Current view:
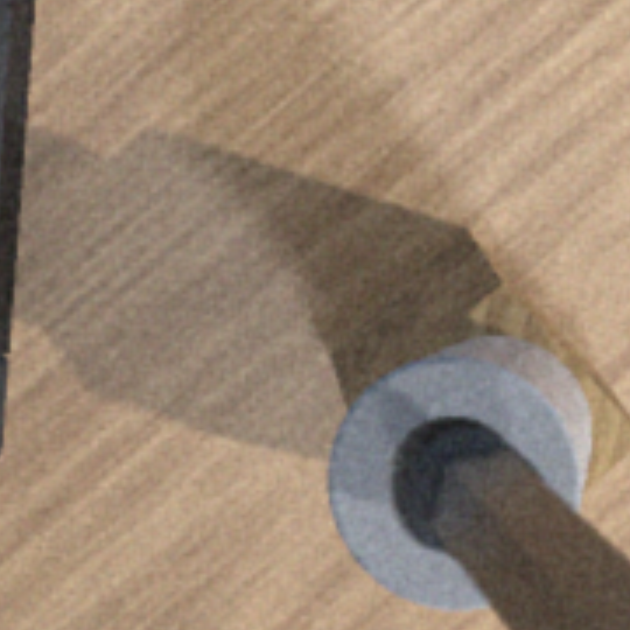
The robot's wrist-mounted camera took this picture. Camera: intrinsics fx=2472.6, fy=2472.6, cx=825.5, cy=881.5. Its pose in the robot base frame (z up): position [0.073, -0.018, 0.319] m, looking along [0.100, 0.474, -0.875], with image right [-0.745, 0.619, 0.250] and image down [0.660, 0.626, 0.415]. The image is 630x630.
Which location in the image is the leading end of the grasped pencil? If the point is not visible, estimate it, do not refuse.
[468, 485]

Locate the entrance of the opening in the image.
[454, 485]

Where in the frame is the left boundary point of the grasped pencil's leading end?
[421, 487]

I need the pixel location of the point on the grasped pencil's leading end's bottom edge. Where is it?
[469, 532]

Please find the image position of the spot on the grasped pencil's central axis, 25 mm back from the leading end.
[514, 536]

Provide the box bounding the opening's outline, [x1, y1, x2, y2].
[385, 415, 523, 554]

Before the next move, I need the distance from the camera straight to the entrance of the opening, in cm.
21.7 cm

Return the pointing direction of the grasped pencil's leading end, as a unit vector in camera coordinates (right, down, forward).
[-0.27, -0.30, 0.92]

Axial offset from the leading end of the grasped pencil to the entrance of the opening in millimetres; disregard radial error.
Unclear from nearly end-on: about 0 to 8 mm. A side view would settle it.

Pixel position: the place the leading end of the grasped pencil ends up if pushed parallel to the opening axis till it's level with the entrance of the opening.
[471, 482]

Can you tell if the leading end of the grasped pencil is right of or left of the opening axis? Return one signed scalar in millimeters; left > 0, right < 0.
-1

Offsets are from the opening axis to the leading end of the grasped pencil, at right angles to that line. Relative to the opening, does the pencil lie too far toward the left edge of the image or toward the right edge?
It lies too far toward the right edge.

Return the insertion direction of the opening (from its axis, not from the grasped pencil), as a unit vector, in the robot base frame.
[0.00, 0.26, -0.97]

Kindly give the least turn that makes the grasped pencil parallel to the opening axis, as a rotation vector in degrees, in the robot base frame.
[10, 5, 1]

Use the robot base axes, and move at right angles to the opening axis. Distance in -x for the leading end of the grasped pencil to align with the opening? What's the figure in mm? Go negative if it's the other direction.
-1

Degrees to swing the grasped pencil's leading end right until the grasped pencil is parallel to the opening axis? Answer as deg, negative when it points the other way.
11

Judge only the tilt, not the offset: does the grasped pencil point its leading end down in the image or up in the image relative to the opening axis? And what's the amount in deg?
up, 4 degrees

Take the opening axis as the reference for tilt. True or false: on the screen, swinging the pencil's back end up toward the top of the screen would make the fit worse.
False
